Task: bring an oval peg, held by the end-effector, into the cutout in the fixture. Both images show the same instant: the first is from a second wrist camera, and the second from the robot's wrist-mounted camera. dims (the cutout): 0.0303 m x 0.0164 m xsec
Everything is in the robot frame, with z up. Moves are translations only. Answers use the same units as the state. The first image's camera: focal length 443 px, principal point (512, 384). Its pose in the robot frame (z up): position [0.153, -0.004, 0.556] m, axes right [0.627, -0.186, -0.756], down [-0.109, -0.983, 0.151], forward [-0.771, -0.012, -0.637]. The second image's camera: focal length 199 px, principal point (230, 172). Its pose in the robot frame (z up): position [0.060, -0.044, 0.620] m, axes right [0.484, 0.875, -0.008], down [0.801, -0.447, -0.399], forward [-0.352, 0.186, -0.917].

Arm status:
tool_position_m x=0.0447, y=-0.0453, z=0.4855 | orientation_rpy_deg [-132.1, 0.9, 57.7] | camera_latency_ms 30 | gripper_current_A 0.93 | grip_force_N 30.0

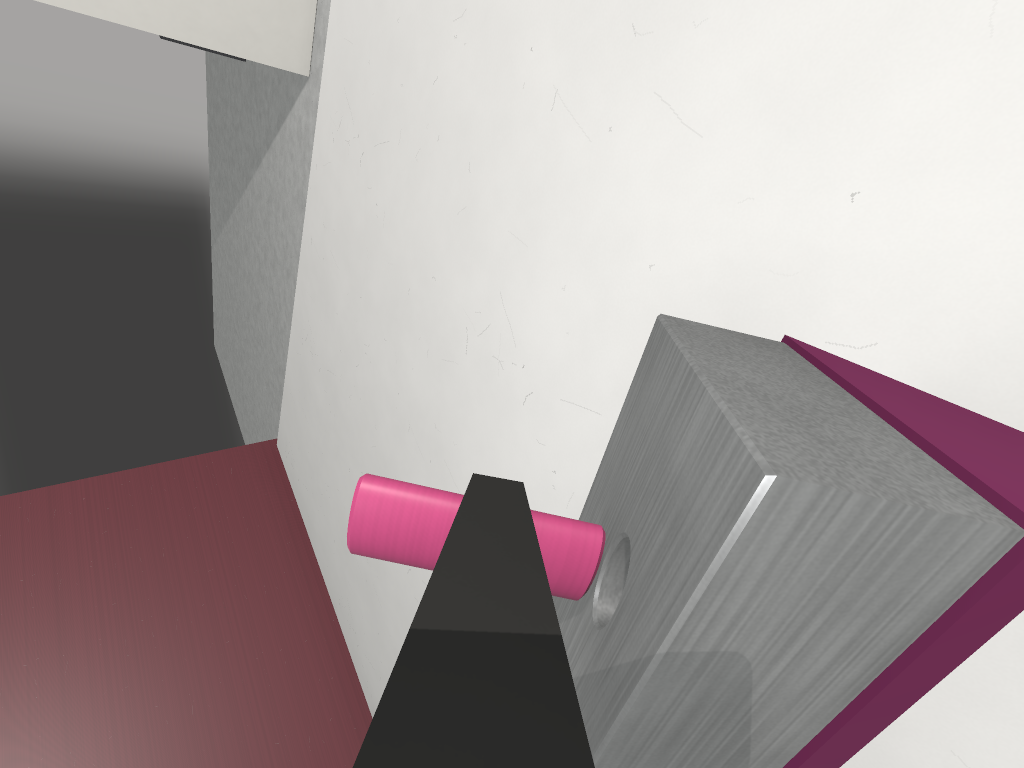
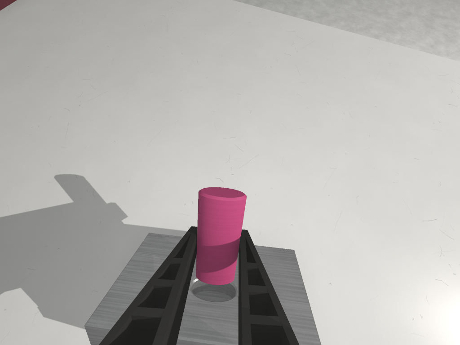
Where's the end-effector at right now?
x=0.0447, y=-0.0453, z=0.4855
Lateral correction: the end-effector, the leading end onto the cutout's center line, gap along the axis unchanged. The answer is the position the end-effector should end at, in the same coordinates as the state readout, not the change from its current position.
x=0.0473, y=-0.0472, z=0.4886
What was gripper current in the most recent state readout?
0.93 A
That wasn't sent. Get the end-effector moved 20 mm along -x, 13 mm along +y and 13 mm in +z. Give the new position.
x=0.0247, y=-0.0323, z=0.4985
